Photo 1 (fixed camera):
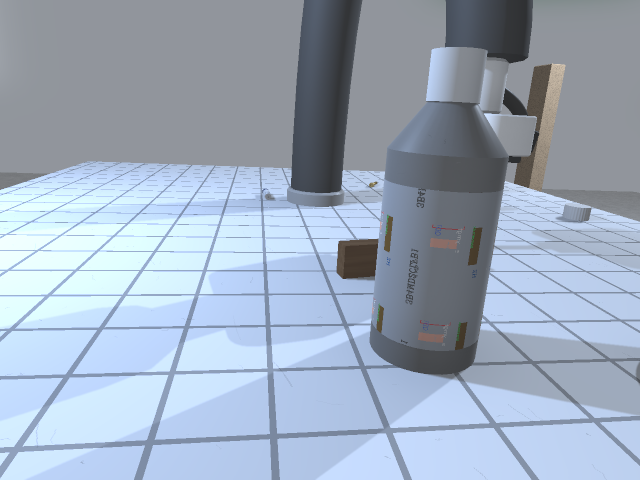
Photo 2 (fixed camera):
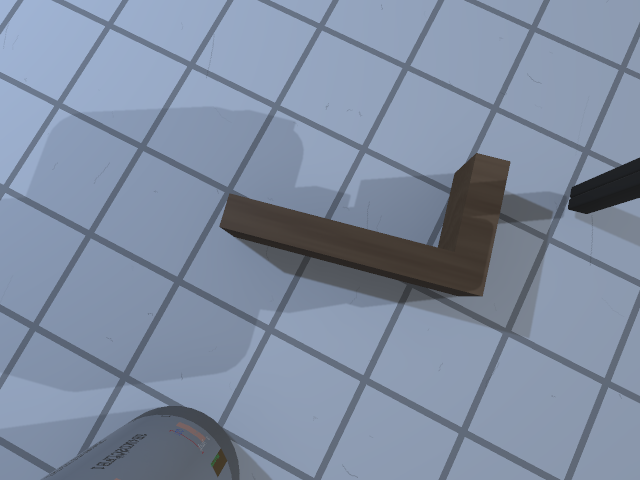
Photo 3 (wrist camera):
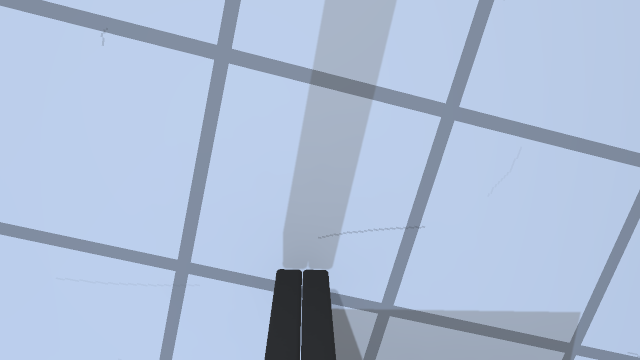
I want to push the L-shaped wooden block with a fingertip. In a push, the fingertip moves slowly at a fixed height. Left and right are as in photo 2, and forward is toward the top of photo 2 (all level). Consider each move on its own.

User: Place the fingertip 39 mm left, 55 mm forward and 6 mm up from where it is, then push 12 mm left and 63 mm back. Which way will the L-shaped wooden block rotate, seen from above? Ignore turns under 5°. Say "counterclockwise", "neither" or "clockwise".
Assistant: clockwise

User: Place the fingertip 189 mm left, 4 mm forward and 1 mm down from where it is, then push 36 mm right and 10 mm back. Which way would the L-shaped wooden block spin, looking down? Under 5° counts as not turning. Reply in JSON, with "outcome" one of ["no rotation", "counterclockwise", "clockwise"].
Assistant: {"outcome": "no rotation"}

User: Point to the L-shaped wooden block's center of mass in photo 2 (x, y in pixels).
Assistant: (385, 238)

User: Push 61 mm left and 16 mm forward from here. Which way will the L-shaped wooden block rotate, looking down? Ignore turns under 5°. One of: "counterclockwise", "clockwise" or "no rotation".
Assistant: counterclockwise

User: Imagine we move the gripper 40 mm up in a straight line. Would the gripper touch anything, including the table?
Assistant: No

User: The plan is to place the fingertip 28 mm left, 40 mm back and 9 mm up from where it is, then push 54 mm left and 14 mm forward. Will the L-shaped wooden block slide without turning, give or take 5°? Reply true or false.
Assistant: true

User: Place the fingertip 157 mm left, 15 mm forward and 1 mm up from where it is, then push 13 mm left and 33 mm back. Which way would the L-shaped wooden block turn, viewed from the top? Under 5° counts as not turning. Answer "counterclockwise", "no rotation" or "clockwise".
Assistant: counterclockwise

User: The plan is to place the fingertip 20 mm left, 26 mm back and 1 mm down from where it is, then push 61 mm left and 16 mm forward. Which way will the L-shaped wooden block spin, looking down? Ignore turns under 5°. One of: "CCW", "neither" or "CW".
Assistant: CCW

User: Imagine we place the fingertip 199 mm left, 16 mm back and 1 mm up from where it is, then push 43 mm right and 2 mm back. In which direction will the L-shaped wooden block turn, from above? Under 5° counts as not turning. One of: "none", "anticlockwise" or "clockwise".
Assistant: none

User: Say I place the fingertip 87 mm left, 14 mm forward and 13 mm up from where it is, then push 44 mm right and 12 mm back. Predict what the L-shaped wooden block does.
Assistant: It slides, and turns clockwise by about 15° (seen from above).
